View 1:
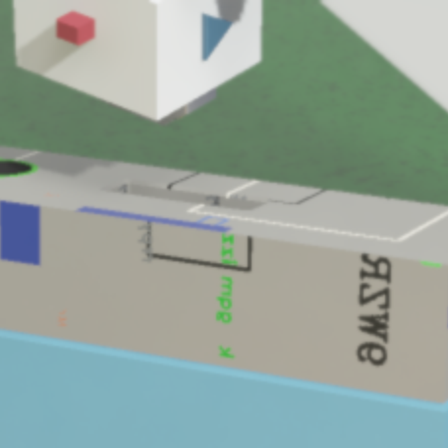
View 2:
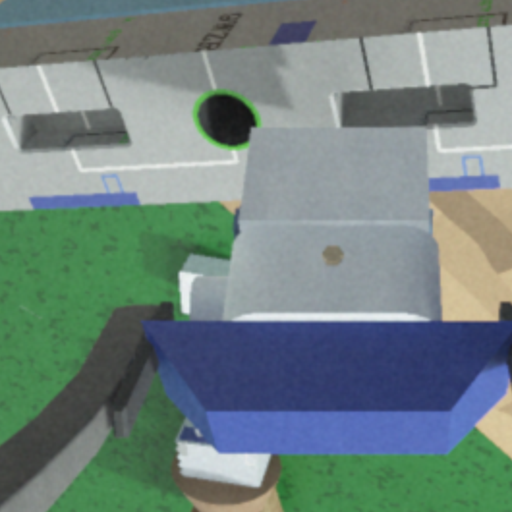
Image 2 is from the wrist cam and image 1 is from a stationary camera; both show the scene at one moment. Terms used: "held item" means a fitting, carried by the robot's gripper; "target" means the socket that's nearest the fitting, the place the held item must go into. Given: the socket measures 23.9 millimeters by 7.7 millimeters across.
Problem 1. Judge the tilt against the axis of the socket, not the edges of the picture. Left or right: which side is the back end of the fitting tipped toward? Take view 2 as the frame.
Right
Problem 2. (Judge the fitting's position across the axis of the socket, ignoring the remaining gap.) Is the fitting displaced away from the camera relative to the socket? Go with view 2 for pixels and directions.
Yes
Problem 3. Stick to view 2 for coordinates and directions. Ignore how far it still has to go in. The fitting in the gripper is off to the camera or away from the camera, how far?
Away from the camera, 3 mm.
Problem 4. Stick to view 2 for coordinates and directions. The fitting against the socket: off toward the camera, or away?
away
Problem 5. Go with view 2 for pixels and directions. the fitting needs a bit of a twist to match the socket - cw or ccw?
ccw
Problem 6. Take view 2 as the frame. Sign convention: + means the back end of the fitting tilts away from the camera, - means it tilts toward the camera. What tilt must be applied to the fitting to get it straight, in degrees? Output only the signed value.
-10.5
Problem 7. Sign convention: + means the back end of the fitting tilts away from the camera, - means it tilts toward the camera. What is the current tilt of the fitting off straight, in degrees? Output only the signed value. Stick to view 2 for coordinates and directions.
+10.5
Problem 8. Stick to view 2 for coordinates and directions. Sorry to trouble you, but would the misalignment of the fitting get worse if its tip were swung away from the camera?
No
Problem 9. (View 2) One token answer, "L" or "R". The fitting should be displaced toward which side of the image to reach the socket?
R
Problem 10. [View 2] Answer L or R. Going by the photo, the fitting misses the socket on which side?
L
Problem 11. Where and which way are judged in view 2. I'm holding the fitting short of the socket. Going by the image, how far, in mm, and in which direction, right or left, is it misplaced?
7 mm, left
